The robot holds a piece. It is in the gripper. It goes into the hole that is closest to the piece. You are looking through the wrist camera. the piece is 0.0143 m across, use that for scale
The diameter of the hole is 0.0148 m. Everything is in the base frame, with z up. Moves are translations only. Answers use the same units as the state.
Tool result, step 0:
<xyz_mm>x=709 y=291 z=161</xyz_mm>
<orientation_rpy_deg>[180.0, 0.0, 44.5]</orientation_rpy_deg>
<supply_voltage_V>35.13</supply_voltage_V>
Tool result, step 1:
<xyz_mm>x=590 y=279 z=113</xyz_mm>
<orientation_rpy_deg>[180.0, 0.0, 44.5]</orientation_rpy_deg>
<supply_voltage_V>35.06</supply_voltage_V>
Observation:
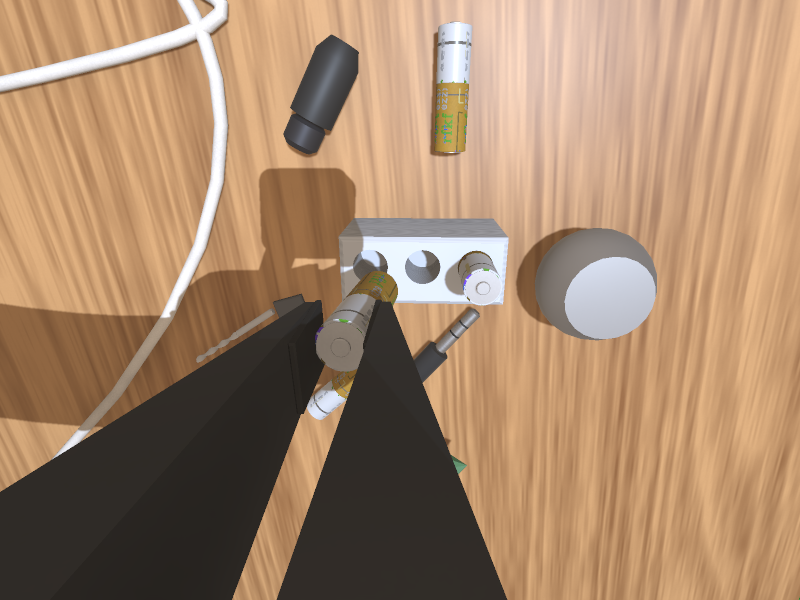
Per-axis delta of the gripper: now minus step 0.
x=-119 y=-12 z=-48
